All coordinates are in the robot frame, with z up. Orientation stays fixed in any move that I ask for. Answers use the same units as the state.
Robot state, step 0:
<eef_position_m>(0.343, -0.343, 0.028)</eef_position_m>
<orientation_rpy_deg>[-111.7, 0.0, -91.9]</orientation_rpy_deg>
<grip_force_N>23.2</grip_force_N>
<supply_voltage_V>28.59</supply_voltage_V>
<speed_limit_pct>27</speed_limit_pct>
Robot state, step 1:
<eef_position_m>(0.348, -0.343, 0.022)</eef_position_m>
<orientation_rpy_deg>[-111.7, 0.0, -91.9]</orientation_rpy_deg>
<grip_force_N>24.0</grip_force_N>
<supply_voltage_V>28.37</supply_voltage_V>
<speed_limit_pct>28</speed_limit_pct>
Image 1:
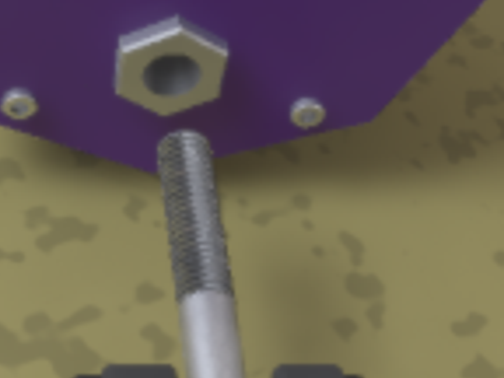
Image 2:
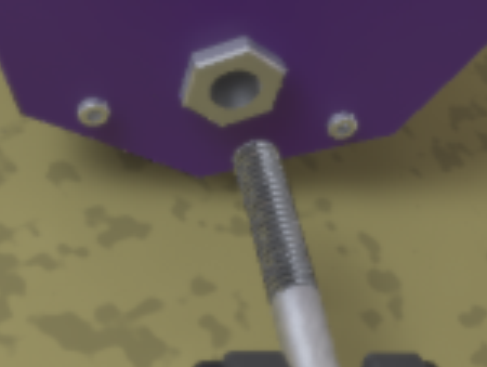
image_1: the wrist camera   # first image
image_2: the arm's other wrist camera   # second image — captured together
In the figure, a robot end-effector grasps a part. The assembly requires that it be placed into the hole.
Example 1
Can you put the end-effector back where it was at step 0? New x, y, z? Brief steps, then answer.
Now at (0.348, -0.343, 0.022)
Move by (-0.005, 0.000, 0.006)
x: 0.348 - 0.005 = 0.343
y: -0.343 + 0.000 = -0.343
z: 0.022 + 0.006 = 0.028
Final answer: (0.343, -0.343, 0.028)

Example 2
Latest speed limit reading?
28%
